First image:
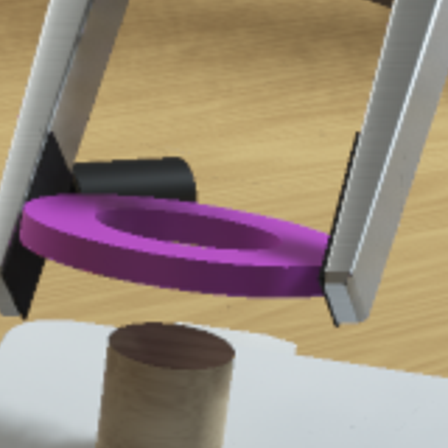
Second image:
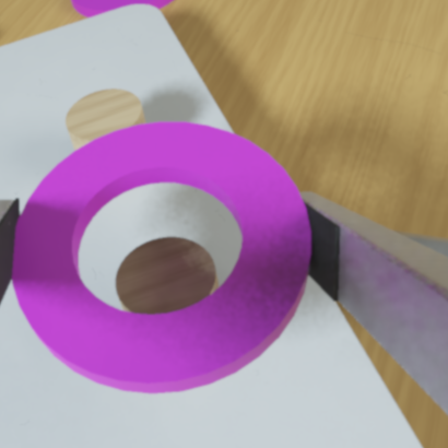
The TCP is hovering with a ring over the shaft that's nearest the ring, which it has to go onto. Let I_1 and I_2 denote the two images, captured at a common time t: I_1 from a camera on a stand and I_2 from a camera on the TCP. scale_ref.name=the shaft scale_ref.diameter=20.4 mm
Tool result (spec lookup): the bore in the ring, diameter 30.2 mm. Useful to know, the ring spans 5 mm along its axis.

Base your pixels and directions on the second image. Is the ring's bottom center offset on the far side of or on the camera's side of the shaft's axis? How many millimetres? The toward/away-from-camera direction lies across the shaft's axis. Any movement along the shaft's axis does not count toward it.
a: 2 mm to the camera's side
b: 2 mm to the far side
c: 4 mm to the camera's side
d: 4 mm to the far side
c
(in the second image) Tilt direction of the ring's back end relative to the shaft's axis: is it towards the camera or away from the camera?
Towards
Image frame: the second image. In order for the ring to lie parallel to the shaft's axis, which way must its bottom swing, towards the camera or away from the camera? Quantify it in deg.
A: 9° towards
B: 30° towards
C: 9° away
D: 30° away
A
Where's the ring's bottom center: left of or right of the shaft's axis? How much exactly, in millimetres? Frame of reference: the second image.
0 mm
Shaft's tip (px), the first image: (171, 345)
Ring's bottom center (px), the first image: (184, 260)
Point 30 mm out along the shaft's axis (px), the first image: (193, 166)
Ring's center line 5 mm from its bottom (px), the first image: (188, 229)
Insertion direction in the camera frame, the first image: [-0.12, 0.95, 0.28]
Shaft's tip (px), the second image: (164, 276)
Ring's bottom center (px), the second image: (159, 250)
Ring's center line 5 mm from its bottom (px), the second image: (155, 235)
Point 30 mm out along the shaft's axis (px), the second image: (135, 169)
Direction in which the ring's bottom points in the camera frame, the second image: [0.18, 0.59, 0.79]
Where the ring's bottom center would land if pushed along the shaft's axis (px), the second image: (170, 292)
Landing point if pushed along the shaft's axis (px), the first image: (175, 336)
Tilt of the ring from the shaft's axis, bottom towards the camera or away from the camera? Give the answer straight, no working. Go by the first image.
Towards
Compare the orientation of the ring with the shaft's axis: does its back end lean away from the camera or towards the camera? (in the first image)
Away
